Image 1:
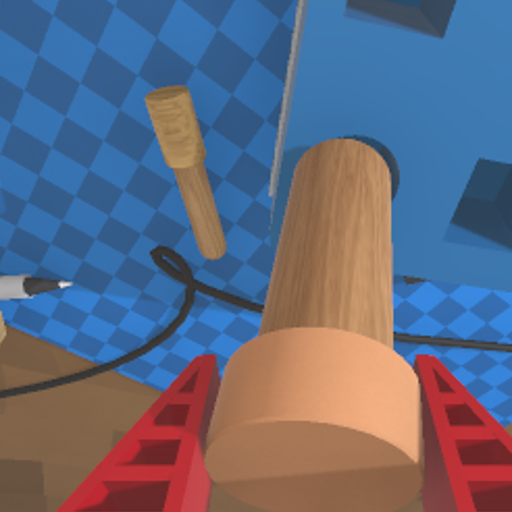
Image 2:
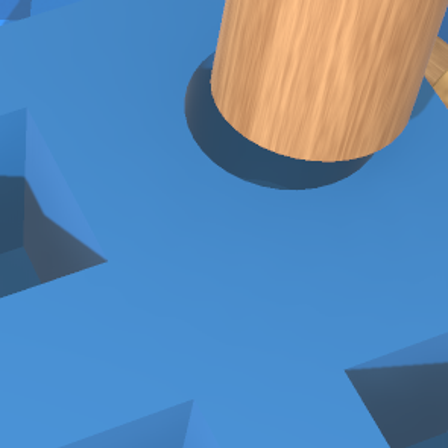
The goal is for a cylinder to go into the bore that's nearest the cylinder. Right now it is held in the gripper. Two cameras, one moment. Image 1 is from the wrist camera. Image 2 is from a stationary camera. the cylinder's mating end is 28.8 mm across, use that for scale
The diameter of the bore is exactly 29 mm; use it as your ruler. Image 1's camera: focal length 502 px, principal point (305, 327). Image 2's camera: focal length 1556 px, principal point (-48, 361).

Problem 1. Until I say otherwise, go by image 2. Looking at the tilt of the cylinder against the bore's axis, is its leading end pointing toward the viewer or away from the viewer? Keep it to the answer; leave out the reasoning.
Toward

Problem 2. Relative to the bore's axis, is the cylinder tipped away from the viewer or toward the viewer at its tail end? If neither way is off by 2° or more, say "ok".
Away
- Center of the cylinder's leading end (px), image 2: (310, 90)
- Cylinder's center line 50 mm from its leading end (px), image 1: (329, 303)
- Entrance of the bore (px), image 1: (351, 182)
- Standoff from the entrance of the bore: 3.3 mm

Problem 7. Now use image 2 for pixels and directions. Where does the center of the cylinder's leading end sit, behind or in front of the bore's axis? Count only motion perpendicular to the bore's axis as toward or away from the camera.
Behind

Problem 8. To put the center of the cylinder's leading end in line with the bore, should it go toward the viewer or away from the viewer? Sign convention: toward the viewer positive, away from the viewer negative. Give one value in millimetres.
1.7
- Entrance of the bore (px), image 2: (284, 109)
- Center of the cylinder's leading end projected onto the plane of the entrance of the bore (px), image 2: (306, 104)
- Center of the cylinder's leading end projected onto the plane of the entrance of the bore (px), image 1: (340, 179)
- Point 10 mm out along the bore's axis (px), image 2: (295, 63)
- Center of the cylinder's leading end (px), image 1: (341, 184)

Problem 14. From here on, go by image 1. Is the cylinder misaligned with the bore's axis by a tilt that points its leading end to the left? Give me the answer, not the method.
No

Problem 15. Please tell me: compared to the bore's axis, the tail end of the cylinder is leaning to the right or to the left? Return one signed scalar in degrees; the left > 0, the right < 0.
7

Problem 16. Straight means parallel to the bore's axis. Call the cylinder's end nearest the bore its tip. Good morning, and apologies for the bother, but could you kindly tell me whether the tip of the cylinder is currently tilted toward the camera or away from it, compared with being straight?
Toward

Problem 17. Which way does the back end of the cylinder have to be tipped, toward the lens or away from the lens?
Toward the lens
